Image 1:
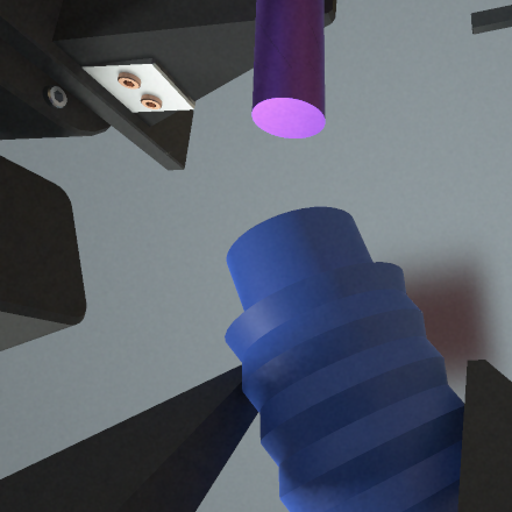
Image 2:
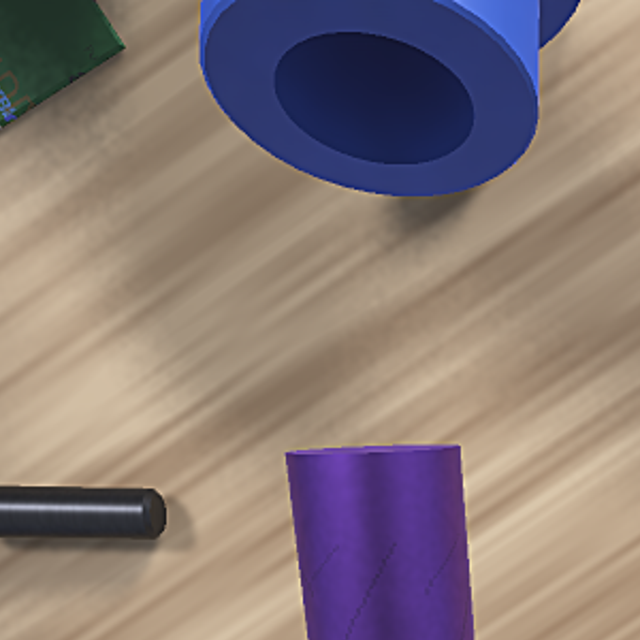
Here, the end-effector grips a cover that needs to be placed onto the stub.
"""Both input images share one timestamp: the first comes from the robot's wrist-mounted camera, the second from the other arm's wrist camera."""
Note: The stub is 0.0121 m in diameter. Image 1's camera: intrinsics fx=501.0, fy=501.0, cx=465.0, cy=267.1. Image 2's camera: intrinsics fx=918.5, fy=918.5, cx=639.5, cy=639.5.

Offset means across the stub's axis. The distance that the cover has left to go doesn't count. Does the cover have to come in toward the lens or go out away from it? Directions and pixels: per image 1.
in
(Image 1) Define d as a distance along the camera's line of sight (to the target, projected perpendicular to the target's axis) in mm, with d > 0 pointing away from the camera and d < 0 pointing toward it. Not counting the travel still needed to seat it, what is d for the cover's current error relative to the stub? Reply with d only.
2
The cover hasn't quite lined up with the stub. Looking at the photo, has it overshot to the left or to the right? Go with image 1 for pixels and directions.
It has overshot to the right.
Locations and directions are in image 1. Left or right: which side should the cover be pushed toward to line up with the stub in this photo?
left
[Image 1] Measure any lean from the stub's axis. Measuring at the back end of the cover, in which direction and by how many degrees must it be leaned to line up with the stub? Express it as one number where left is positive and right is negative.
+20°
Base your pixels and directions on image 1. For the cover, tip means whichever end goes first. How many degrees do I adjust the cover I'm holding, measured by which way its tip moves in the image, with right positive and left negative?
20°
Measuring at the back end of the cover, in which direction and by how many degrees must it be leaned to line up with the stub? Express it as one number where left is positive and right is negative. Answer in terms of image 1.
+20°
